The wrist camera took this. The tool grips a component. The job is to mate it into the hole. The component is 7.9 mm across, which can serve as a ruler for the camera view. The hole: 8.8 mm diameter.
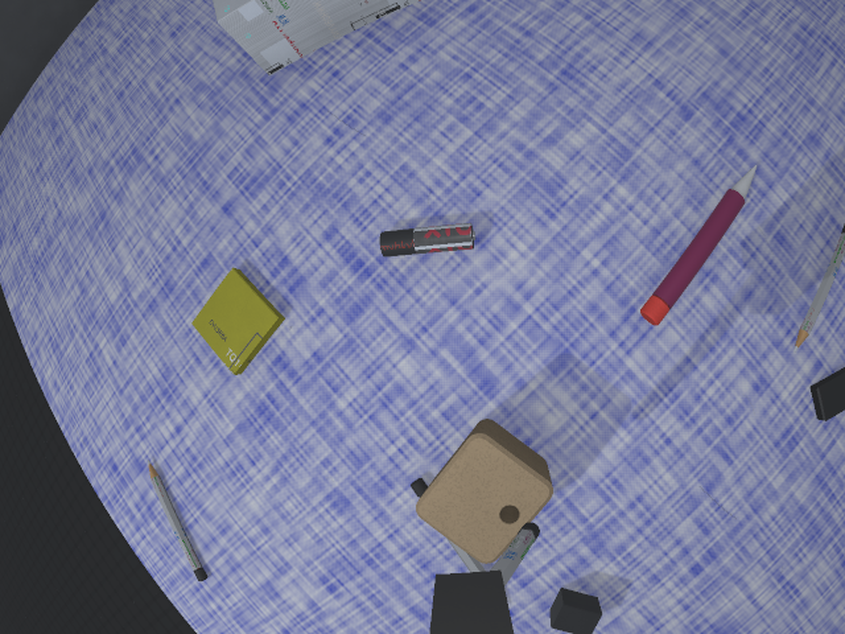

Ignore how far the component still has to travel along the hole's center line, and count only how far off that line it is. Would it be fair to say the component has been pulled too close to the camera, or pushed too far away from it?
pushed
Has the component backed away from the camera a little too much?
Yes
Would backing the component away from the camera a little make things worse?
Yes
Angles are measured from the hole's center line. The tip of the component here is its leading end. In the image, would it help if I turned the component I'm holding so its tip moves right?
No
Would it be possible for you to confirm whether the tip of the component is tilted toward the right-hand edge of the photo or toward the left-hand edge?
It is tilted toward the right-hand edge.
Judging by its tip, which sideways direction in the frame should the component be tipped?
Left
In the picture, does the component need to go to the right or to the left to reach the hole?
It needs to go to the left.
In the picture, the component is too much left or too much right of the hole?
Too much right
